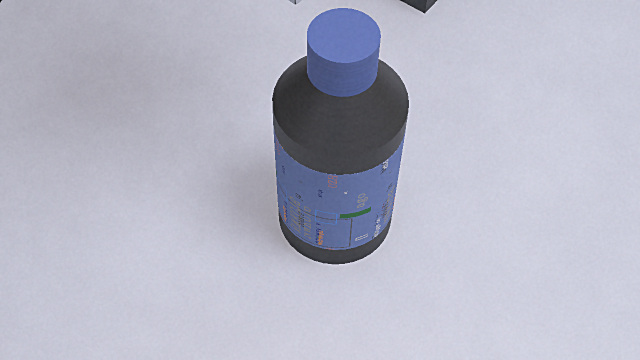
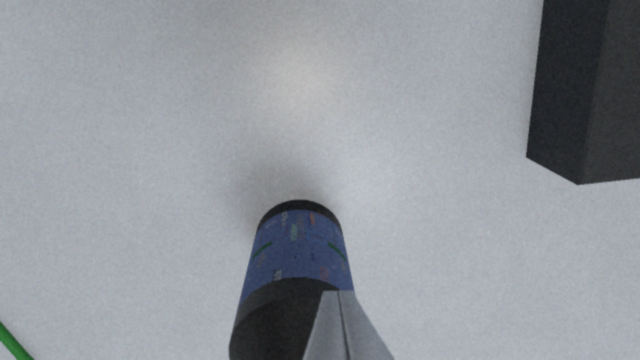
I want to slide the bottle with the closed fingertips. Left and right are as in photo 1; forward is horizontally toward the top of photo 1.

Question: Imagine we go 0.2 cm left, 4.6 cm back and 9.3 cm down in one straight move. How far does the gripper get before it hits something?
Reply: About 2.7 cm
